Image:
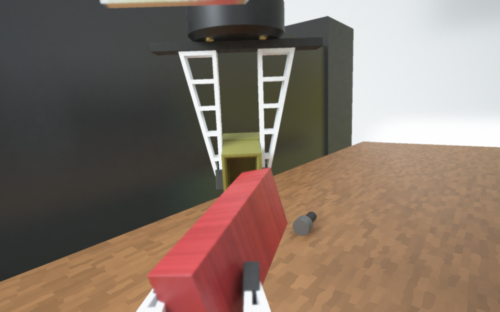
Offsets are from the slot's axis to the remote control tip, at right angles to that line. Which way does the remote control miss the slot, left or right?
right
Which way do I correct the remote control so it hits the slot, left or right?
left
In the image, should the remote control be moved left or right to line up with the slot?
Left
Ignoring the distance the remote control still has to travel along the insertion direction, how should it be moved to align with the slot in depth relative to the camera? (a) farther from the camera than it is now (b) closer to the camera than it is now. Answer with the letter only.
b
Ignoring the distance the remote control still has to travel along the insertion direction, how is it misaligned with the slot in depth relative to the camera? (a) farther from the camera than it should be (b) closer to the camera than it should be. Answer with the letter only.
a
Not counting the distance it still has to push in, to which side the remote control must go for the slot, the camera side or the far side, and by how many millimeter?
To the camera side, 2.1 mm.
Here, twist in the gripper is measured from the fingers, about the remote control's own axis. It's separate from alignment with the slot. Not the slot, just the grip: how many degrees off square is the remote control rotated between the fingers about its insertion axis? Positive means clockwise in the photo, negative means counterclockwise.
-16°
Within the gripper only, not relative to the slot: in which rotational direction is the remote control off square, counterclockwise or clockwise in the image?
Counterclockwise
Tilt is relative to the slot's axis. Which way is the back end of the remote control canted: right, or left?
It's canted left.
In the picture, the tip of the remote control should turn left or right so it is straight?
left
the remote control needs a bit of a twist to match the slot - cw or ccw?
cw
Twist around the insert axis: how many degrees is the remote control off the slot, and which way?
16°, counterclockwise
